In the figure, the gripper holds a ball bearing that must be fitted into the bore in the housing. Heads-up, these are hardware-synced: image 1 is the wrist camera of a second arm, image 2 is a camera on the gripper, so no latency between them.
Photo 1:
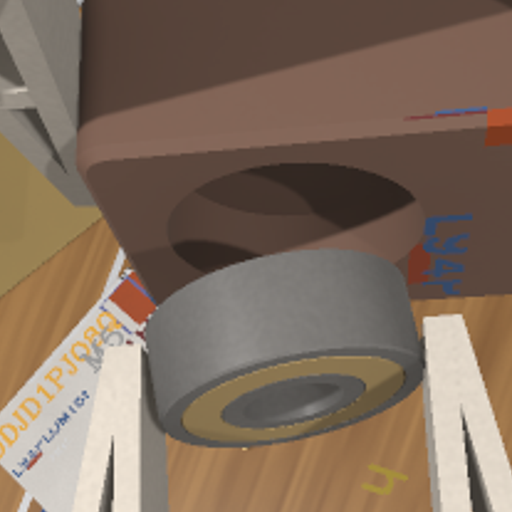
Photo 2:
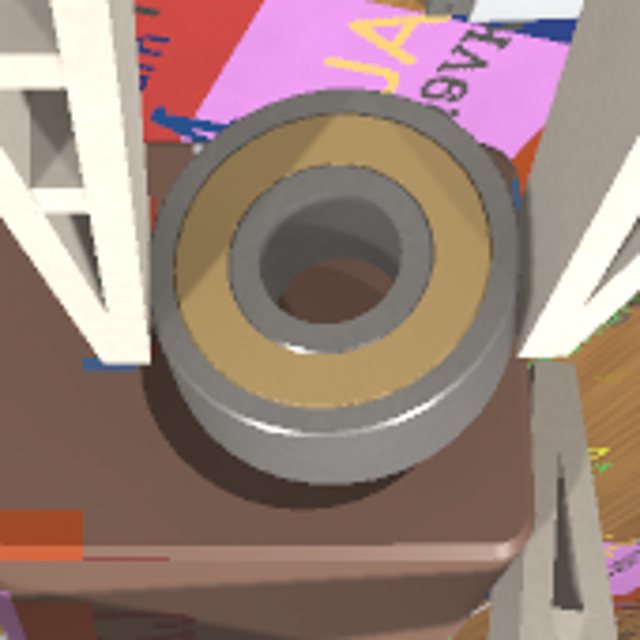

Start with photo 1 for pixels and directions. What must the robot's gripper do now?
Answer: Tilt the ball bearing's back end 11° left, pivoting on its leading end. Move the ball bearing 2.5 mm right and 1.5 mm away from the camera. Then guide it straight in.
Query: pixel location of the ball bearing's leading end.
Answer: [274, 316]
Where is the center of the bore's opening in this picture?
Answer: [295, 233]
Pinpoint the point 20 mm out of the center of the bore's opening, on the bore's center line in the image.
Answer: [298, 394]
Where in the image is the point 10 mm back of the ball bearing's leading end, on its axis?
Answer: [292, 397]
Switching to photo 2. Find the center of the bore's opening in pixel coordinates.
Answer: [300, 355]
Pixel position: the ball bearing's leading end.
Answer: [339, 319]
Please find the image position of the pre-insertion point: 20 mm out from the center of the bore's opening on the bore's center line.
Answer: [322, 248]
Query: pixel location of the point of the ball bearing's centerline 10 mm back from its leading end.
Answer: [330, 261]
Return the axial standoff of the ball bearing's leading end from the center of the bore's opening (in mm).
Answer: 11.1
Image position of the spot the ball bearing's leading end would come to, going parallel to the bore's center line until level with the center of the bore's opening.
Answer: [325, 372]
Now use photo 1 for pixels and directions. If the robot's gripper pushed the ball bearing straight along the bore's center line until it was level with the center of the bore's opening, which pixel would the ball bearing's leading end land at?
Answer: [273, 228]
